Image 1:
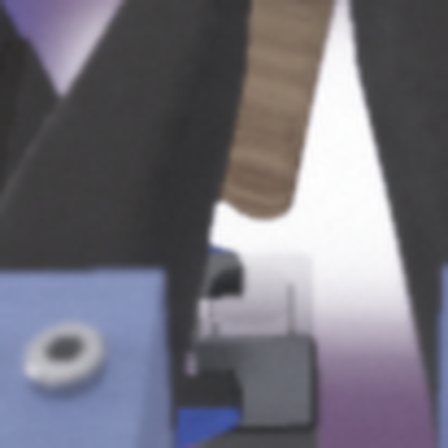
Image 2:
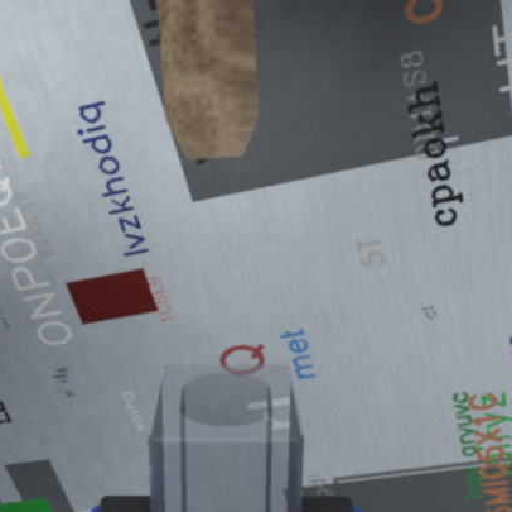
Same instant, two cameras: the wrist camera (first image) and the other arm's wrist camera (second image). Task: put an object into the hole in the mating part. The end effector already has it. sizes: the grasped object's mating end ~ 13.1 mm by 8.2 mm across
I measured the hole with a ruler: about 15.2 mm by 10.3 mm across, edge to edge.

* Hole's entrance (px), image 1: (250, 294)
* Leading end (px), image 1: (254, 208)
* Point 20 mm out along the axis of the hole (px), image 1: (246, 236)
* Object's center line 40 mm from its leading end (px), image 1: (281, 47)
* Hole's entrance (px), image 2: (226, 397)
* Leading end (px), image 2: (215, 157)
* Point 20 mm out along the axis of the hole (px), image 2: (226, 224)
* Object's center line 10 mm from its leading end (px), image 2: (209, 58)
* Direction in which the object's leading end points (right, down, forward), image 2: [0.06, 0.97, 0.22]
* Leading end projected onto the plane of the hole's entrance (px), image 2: (216, 392)
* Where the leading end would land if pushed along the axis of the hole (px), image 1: (259, 287)
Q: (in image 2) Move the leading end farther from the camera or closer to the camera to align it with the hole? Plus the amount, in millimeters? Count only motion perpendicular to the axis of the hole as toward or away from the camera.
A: Closer, 1.6 mm
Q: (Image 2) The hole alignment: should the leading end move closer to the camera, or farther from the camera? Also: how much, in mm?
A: Closer, 1.6 mm
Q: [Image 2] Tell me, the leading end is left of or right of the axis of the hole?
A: Left
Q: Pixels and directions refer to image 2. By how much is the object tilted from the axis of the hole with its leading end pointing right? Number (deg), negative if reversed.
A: 3
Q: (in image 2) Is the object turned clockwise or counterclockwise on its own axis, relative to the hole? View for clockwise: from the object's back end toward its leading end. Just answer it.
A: Clockwise
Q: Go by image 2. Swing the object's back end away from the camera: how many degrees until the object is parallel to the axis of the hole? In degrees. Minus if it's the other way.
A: -7
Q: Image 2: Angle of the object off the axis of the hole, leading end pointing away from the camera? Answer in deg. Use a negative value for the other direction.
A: -7
